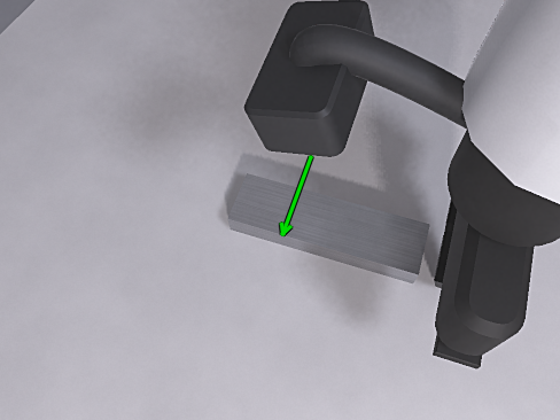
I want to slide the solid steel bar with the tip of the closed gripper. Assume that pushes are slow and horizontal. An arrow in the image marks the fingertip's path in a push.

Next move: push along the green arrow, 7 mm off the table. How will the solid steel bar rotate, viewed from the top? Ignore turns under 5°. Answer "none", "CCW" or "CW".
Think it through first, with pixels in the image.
The push goes from (310, 157) to (282, 233).
In the image, it goes mostly down.
The center of mass is at (327, 227).
The push's line passes left of the center of mass.
Pushing down, left of the center of mass, turns it counterclockwise.
Answer: CCW
